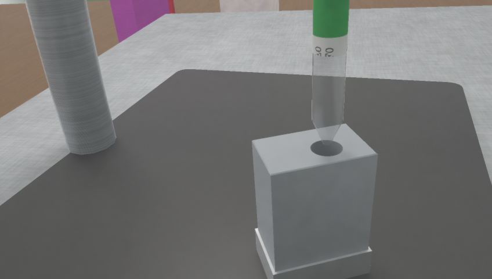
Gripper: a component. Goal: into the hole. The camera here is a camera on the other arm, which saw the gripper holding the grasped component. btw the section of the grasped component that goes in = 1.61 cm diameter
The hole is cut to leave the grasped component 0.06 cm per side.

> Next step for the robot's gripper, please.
It's lined up and straight, so guide it straight in.

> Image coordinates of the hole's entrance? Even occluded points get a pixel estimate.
(326, 147)

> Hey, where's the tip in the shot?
(326, 143)

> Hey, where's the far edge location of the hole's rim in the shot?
(326, 140)

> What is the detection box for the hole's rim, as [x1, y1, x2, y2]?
[310, 140, 342, 156]

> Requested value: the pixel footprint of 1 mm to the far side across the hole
0.9

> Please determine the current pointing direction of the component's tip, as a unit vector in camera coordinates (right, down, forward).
[0.07, 0.87, 0.48]

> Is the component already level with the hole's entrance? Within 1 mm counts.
No

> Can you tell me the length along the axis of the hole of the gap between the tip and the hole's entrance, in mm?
2.8 mm

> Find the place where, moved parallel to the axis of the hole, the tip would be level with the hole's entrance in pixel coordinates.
(326, 147)

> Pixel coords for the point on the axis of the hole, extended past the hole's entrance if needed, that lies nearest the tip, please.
(326, 143)
